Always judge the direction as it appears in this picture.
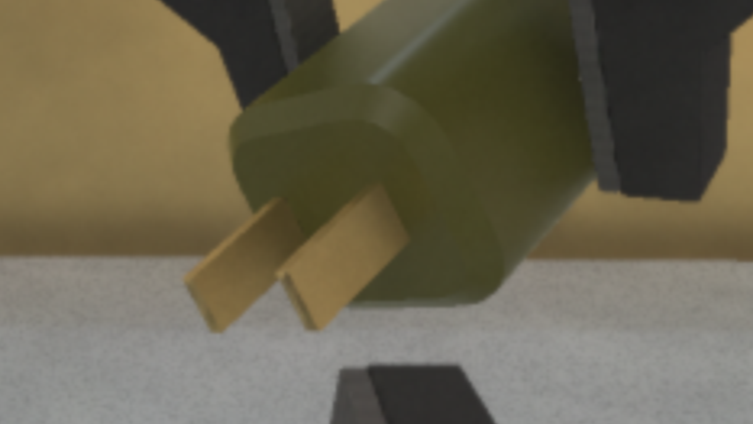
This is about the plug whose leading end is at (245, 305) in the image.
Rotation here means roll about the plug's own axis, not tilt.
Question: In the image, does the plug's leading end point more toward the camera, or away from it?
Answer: Toward
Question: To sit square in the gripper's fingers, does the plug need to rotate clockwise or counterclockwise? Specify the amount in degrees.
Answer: Clockwise, 16.8 degrees
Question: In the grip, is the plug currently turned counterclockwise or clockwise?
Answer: Counterclockwise
